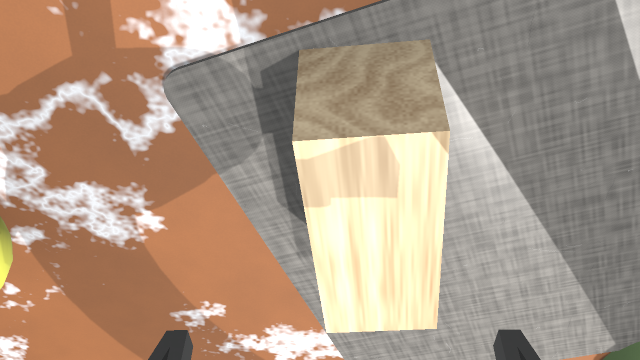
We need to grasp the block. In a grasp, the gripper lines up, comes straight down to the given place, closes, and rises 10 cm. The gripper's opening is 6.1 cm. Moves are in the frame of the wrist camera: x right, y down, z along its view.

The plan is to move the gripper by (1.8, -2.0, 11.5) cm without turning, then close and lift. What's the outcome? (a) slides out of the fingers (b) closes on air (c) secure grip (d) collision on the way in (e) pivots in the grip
c

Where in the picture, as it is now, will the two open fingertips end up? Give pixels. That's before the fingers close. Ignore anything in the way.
(300, 209) and (455, 208)

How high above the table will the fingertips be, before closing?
2.9 cm

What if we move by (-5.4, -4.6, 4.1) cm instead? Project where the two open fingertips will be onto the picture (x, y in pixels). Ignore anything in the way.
(24, 126) and (248, 123)

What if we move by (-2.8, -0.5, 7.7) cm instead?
(158, 260) and (341, 259)

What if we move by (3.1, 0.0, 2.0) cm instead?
(340, 315) and (603, 314)
